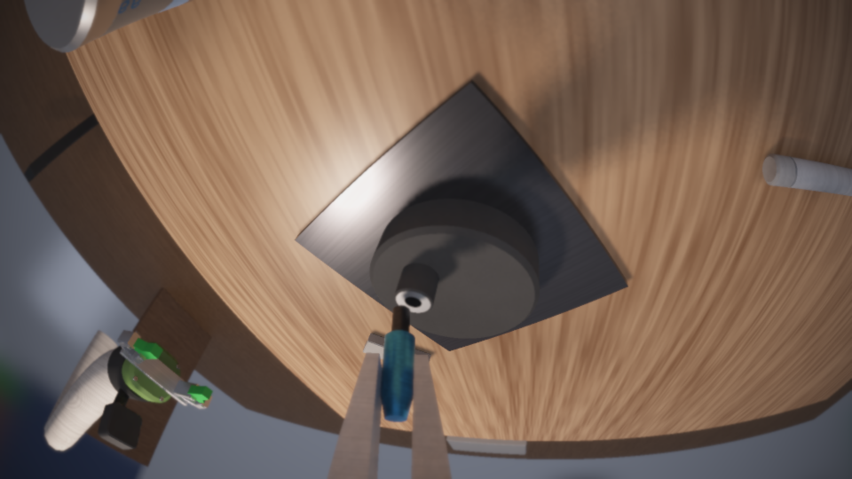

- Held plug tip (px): [401, 308]
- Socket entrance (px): [413, 302]
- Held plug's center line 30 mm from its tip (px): [396, 398]
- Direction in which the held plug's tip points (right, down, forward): [0.01, -0.69, 0.72]
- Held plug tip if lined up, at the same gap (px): [411, 309]
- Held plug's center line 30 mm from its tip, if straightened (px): [375, 396]
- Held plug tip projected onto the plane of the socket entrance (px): [403, 301]

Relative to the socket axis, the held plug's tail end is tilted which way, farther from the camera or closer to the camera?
Closer

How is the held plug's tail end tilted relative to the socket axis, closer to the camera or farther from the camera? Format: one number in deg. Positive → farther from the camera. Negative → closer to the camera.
-3

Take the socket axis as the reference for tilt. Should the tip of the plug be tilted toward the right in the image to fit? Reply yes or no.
yes

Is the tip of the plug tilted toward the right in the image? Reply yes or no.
no

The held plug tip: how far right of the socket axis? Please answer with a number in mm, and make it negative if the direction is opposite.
-2.9
